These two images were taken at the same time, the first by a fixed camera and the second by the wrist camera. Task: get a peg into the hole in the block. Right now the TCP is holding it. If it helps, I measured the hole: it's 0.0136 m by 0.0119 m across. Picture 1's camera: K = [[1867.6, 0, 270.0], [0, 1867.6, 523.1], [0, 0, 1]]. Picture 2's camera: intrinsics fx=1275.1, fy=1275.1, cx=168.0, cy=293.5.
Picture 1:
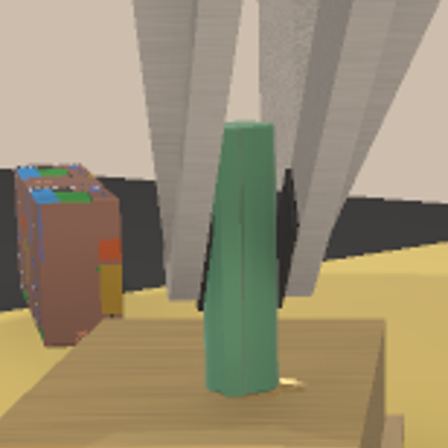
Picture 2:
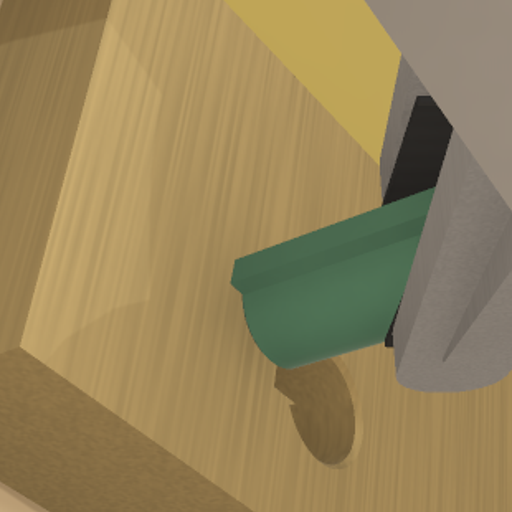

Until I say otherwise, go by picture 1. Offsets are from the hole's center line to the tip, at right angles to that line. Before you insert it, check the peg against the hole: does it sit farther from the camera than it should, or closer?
Closer

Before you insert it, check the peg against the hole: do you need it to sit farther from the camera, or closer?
Farther

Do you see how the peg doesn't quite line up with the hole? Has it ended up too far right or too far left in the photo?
It's ended up too far left.

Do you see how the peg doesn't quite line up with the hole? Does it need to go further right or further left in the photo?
It needs to go further right.

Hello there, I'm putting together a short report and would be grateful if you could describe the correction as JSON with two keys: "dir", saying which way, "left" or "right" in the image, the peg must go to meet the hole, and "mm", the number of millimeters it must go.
{"dir": "right", "mm": 3}
